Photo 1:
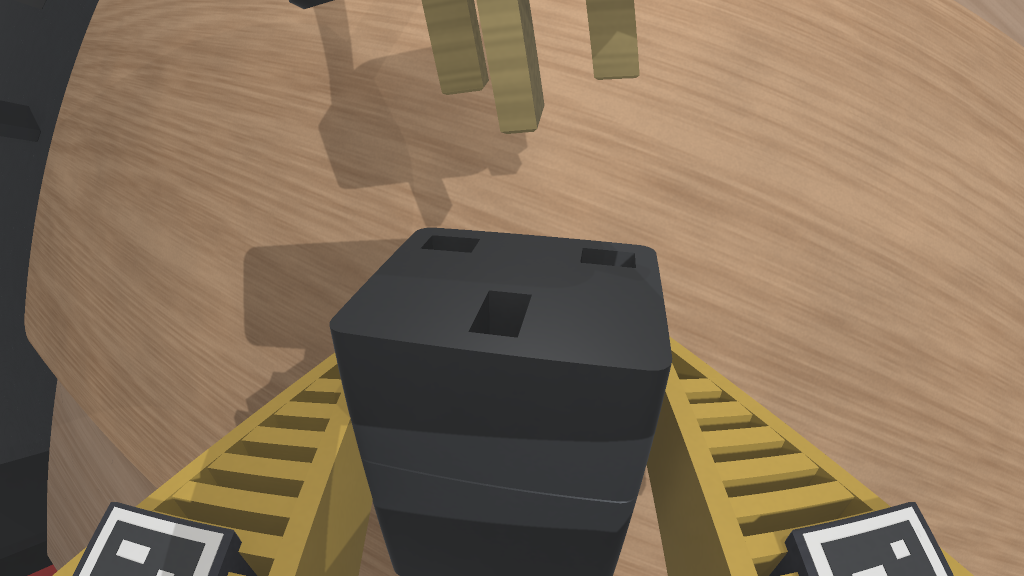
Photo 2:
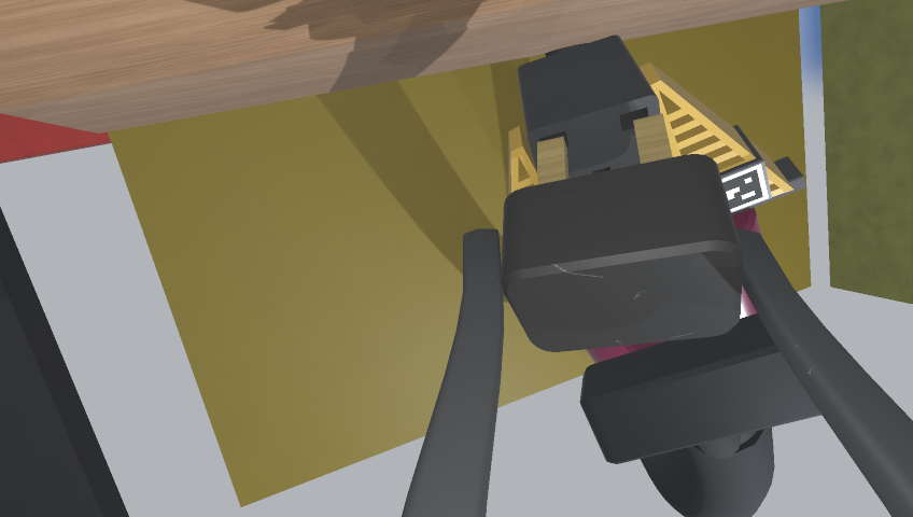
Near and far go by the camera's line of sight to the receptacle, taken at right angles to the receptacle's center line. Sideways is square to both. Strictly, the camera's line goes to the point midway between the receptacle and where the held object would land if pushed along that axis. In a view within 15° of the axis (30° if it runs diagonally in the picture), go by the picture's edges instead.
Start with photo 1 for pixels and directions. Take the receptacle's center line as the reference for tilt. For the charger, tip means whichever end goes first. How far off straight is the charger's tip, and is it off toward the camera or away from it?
11°, away from the camera
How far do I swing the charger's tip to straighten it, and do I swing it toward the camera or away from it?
11°, toward the camera
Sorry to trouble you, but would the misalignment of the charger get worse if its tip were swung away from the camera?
Yes
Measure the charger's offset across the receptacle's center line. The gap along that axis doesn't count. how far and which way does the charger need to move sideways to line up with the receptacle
1.6 mm left
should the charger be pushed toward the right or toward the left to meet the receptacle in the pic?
toward the left
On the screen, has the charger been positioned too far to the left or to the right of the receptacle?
It has been positioned too far to the right.
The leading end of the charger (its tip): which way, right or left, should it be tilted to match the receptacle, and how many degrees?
Left, 9°
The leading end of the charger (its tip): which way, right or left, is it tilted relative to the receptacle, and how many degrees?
Right, 9°
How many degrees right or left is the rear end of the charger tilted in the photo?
9° left.
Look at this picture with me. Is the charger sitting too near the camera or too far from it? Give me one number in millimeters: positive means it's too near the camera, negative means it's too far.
-11.1 mm
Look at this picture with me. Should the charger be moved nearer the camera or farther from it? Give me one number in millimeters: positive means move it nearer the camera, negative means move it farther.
+11.1 mm
